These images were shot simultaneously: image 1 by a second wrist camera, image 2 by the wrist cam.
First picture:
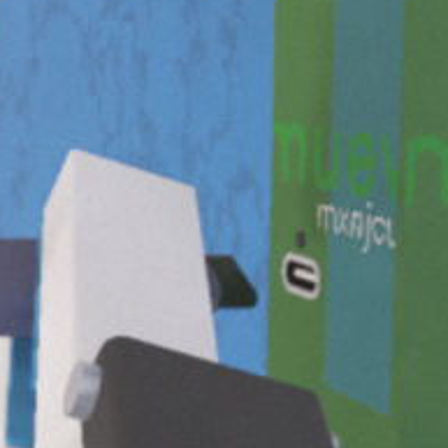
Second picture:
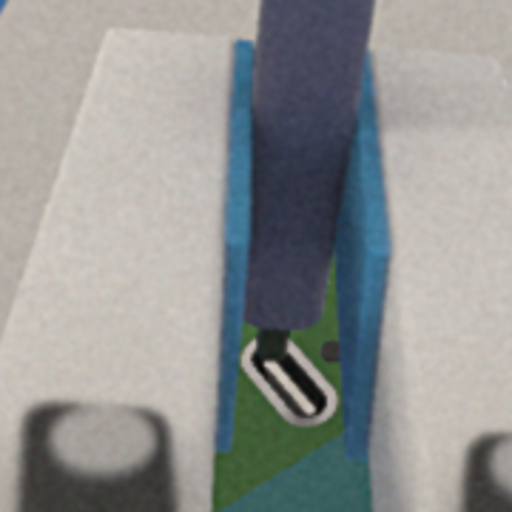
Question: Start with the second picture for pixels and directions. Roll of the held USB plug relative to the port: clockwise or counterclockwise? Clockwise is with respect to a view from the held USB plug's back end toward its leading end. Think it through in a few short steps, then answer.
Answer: Across its leading end, its midline runs from (257,316) to (288,318)
Matched to the port, that would run from (259,324) to (286,310)
So it's rolled about 35° clockwise
Final answer: Clockwise
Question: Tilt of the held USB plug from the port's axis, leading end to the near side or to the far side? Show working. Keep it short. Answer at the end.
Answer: Leading end at (273,317)
30 mm back along its center line: (304,86)
If it were straight, that would be at (218,27)
The difference has a component of 61.4 px to the near side
At about 9.34 px/mm, that's 61.4 / 9.34 = 6.6 mm
Its back end leans asin(6.6 / 30) = 13° that way, so its leading end points to the far side
Final answer: Far side
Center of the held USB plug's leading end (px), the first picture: (241,281)
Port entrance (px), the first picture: (300,275)
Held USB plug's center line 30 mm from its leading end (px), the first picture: (25,286)
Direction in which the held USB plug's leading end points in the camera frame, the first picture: [0.84, -0.03, 0.54]
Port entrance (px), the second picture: (288,379)
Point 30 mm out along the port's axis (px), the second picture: (237,107)
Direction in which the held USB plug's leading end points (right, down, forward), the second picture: [-0.07, 0.72, 0.69]
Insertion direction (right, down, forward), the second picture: [0.13, 0.83, 0.54]
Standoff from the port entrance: 7.8 mm
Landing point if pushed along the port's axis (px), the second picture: (285,381)
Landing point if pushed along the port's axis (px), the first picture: (300,278)
